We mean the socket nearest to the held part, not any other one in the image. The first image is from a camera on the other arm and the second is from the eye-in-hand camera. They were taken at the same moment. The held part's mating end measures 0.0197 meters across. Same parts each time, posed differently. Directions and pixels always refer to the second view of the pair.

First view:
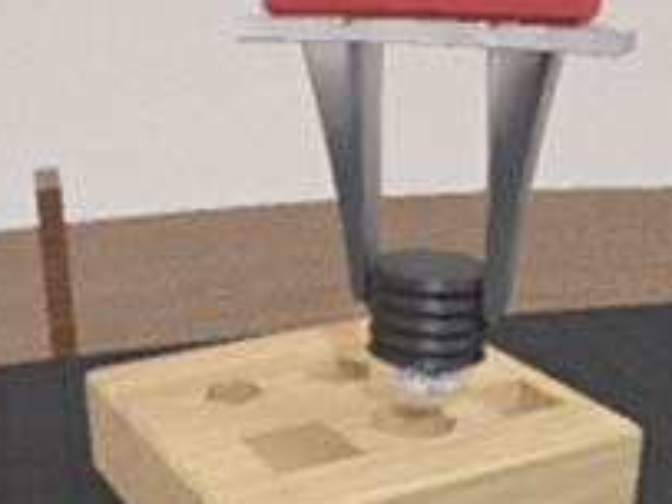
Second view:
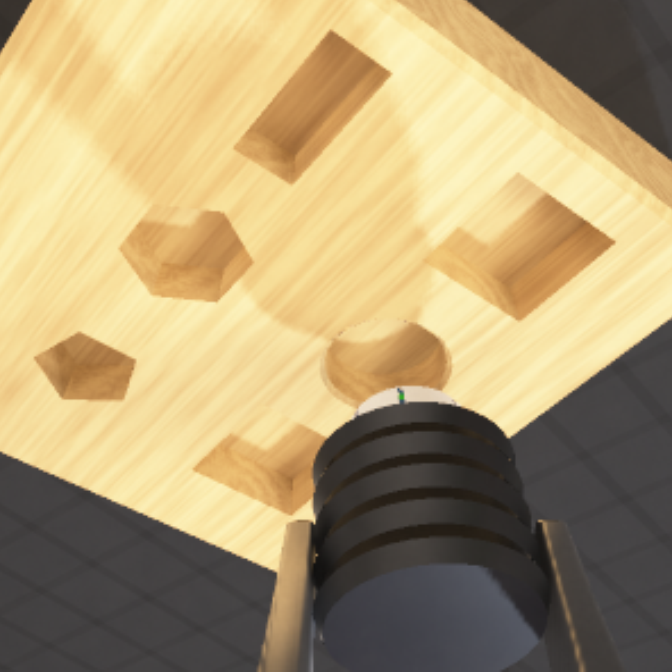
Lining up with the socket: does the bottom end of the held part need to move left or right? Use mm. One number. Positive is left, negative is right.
+3

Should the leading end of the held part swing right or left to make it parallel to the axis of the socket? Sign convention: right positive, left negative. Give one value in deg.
+2.2
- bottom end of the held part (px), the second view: (407, 425)
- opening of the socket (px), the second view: (385, 367)

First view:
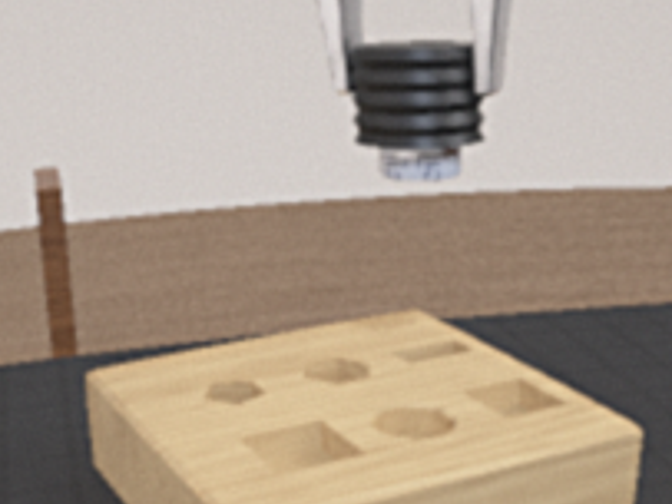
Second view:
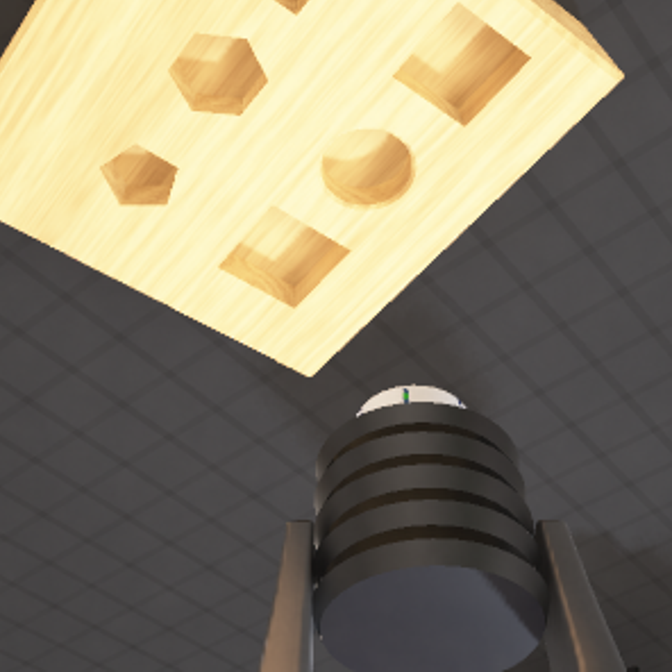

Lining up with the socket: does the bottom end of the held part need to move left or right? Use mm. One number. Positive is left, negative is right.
+2

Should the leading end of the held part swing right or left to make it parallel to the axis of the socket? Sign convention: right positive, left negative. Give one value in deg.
-2.4
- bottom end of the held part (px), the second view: (412, 425)
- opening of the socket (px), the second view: (366, 169)

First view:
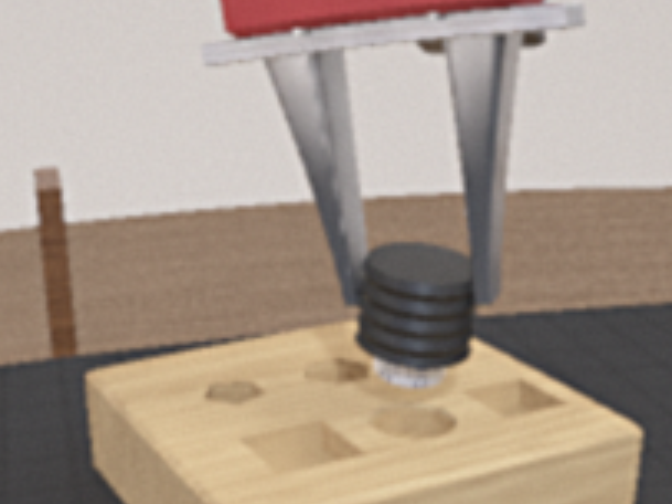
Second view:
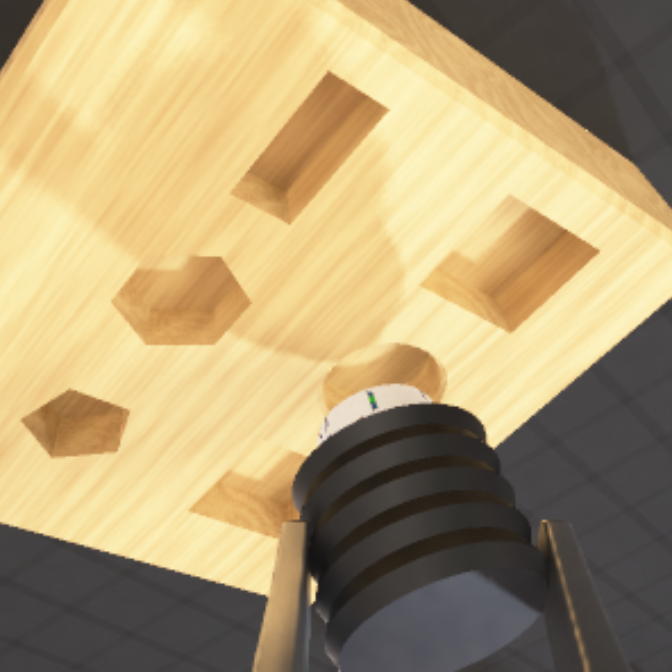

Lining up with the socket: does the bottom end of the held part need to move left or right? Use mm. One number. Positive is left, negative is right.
-2

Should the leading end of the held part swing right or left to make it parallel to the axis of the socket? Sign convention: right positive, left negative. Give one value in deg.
+6.5
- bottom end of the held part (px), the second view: (375, 422)
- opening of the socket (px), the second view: (382, 390)
